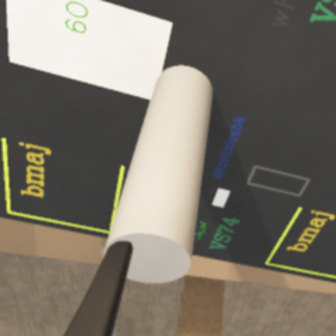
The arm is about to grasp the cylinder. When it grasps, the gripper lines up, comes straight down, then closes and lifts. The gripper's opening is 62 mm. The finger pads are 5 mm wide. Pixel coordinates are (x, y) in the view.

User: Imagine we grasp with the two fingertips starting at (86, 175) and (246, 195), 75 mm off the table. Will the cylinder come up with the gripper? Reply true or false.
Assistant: true
